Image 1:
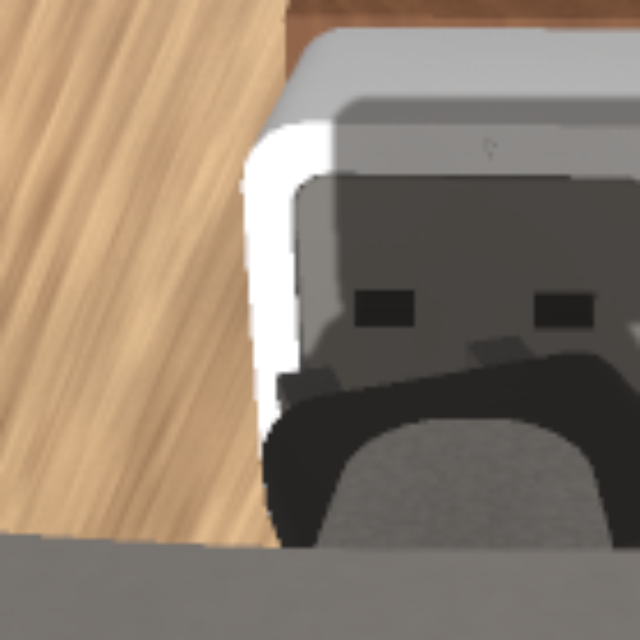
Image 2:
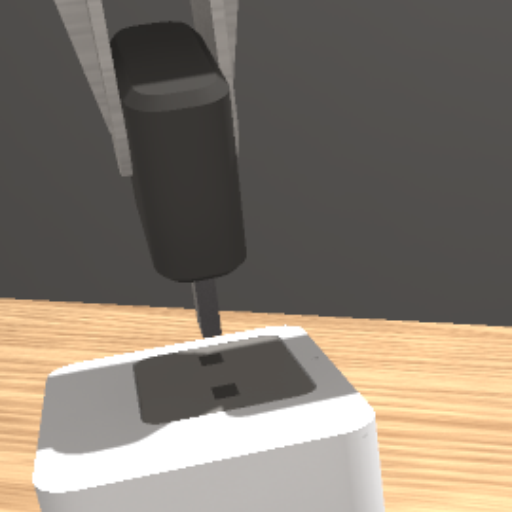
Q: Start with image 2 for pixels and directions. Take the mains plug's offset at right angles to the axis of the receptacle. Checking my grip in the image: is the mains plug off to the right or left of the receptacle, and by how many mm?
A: Left, 1.1 mm
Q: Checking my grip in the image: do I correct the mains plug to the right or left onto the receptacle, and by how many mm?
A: Right, 1.1 mm
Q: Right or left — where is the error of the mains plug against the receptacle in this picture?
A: Left
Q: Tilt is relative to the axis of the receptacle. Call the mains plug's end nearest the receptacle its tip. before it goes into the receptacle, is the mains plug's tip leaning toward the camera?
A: no
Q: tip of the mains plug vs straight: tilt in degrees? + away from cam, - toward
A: +20°
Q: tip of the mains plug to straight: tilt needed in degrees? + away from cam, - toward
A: -20°
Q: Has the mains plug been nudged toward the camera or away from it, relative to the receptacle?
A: Away from it
